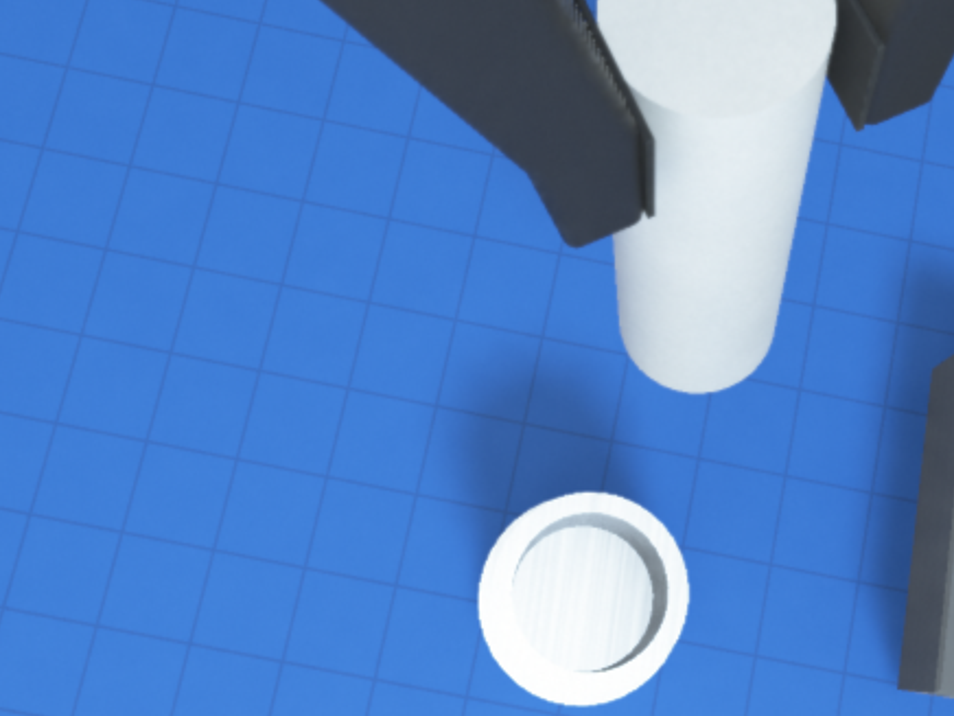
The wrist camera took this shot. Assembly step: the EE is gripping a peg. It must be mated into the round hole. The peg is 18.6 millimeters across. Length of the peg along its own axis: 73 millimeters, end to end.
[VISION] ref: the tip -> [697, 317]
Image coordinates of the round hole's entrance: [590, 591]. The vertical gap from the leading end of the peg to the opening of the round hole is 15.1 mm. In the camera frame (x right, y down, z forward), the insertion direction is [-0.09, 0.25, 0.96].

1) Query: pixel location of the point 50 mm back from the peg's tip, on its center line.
[708, 138]
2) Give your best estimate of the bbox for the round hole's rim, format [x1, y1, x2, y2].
[511, 512, 668, 673]
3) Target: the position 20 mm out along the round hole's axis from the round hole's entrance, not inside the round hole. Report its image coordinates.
[598, 585]
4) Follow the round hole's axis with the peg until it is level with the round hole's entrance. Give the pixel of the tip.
[684, 341]
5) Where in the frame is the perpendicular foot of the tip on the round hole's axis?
[596, 586]
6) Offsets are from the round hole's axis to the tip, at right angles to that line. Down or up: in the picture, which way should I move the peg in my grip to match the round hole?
down
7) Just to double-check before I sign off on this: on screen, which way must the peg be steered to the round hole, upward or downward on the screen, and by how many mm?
Downward, 31.5 mm
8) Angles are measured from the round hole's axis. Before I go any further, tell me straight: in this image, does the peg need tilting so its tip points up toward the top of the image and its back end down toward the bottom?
Yes
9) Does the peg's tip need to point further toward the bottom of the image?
No
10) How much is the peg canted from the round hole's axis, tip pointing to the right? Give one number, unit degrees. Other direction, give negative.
5.0
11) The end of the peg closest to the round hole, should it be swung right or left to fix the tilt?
It should be swung left.
